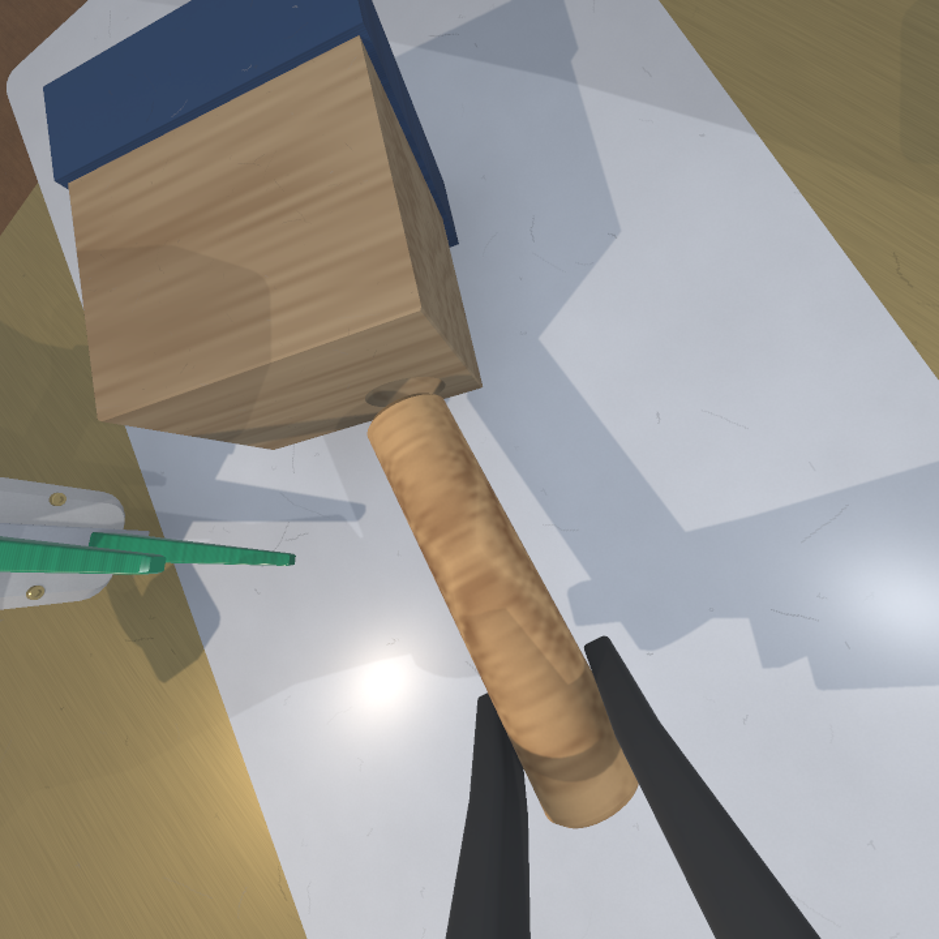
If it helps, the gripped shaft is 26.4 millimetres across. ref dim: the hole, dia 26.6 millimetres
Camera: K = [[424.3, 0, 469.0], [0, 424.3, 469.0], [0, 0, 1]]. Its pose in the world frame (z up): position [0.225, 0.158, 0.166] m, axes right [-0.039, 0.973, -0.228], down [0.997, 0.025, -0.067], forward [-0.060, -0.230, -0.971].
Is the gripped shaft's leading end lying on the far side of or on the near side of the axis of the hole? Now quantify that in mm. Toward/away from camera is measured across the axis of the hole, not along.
6 mm to the near side

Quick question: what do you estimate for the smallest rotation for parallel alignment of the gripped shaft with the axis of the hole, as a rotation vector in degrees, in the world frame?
[-2, 5, -16]

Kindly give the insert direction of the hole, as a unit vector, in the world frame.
[-0.96, -0.27, 0.00]

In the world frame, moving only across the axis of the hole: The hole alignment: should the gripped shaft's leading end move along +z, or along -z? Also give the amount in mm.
6 mm -z

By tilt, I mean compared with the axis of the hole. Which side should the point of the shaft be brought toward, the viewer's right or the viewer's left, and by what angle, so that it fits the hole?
The viewer's right, 13°

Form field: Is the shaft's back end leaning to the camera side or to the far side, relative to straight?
The back end leans 11° to the camera side.

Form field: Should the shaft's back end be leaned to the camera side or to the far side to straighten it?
The back end should be leaned 11° to the far side.
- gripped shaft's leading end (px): [404, 415]
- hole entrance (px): [405, 393]
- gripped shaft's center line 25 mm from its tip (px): [439, 483]
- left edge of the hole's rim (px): [365, 400]
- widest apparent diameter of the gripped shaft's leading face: 72 px
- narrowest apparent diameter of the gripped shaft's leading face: 32 px
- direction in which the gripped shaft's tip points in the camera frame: [-0.45, -0.85, 0.27]
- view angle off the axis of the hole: 71 deg
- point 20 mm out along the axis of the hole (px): [418, 451]

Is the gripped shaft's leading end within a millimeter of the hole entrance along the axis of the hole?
no
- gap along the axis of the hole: 9 mm
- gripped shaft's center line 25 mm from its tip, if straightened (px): [421, 493]
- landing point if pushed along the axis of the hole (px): [398, 388]
